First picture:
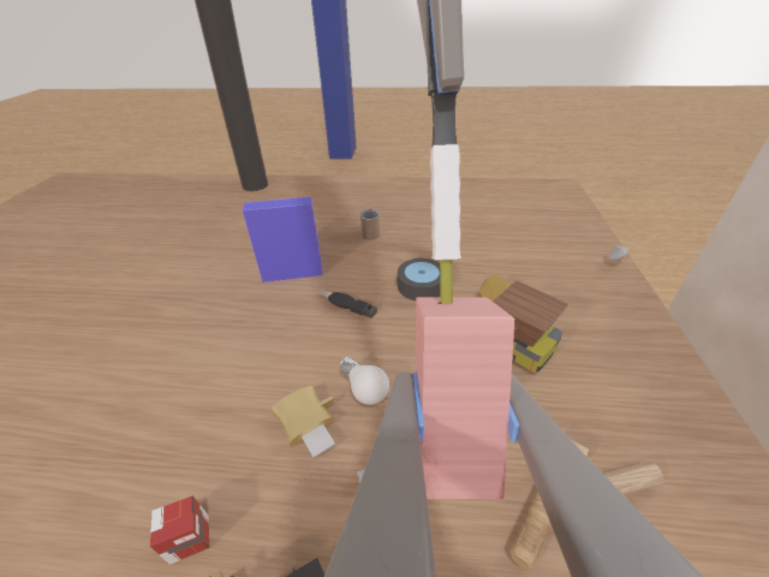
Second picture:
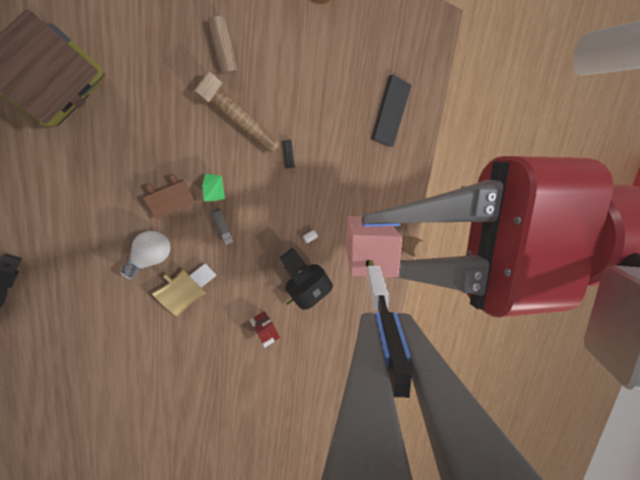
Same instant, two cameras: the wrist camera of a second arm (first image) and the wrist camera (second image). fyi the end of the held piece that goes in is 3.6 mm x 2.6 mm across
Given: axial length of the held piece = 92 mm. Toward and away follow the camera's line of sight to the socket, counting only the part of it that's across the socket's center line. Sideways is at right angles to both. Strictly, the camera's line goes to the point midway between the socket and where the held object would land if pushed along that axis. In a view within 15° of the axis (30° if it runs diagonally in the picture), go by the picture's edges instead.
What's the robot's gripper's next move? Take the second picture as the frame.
Tilt the held piece's rear end 2° right, pivoting on its leading end. Move the held piece 1 mm left. Then guide it straight in.
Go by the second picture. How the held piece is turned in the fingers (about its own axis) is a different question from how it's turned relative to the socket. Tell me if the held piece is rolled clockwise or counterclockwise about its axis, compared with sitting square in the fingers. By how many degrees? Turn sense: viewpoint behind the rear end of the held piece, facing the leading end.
Hard to tell from this view: somewhere between 25° clockwise and 11° counterclockwise. I'd look again from closer, or from another side.
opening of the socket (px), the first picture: (444, 303)
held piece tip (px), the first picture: (446, 303)
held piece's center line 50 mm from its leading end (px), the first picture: (444, 127)
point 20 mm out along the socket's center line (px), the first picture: (446, 236)
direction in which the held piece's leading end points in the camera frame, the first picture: [0.04, 0.99, 0.15]
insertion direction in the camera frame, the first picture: [0.00, 0.99, 0.17]
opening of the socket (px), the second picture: (368, 263)
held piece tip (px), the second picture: (371, 262)
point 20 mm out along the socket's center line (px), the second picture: (373, 277)
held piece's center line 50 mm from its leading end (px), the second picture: (382, 309)
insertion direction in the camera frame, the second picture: [0.03, -0.27, 0.96]
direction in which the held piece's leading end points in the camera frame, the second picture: [0.05, -0.31, 0.95]
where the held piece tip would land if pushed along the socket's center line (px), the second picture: (371, 262)
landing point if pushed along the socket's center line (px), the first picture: (446, 303)
